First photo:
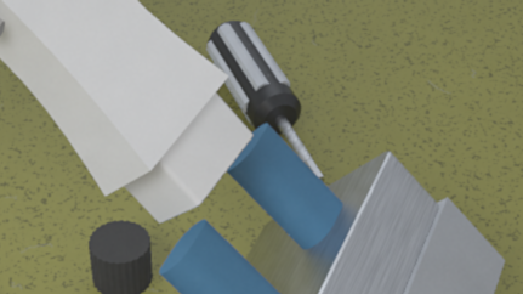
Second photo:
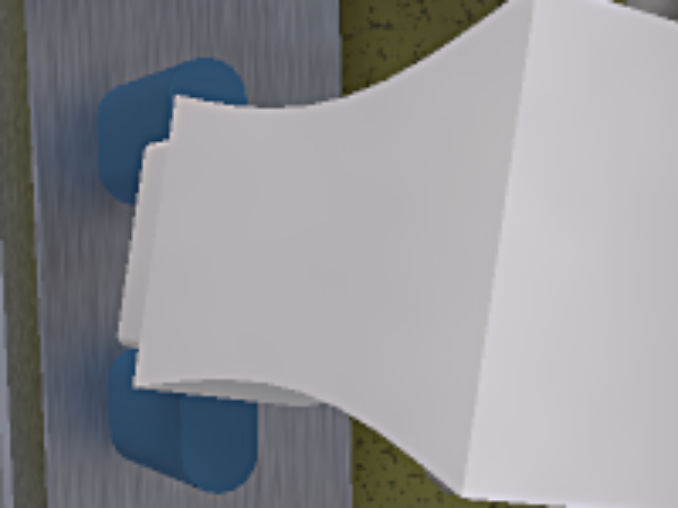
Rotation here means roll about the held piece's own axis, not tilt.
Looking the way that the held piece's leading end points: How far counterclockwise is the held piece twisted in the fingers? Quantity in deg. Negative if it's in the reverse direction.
-10.8

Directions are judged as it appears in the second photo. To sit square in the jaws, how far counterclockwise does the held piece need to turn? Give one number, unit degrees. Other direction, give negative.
10.8
